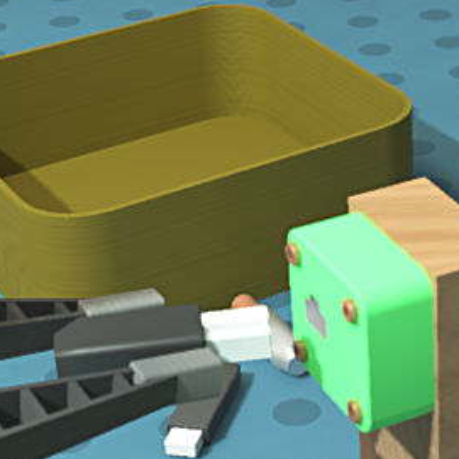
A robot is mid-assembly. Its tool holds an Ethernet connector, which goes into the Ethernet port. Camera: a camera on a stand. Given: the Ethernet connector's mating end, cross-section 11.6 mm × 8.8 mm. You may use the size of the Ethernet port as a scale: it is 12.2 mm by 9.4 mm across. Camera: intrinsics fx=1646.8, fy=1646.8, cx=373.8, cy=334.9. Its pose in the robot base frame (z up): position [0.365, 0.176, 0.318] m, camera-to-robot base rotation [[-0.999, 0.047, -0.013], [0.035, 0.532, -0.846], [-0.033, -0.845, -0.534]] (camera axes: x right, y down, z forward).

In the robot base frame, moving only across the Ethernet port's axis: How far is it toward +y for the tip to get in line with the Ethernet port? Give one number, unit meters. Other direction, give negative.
0.0001
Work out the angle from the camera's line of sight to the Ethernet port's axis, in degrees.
70
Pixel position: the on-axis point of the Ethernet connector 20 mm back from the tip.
(183, 341)
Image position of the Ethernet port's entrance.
(315, 318)
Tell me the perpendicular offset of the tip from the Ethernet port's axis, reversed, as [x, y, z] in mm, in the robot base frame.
[0.0, 0.1, 0.1]
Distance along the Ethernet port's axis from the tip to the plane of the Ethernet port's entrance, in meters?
0.0120 m
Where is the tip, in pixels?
(269, 332)
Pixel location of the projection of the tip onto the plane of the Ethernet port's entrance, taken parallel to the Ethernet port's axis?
(315, 318)
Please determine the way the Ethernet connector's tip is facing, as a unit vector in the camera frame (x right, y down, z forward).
[0.99, -0.11, 0.11]
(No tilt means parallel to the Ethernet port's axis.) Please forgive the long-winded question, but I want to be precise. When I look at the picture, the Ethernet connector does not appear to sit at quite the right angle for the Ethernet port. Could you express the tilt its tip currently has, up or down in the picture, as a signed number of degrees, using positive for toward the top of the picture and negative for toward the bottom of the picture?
-10°
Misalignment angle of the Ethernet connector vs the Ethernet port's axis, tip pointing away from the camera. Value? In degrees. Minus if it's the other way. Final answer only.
-16
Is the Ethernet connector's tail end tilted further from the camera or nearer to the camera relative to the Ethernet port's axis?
further
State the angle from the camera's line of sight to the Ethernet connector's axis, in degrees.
88
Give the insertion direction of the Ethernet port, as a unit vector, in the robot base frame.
[-0.90, -0.43, 0.00]
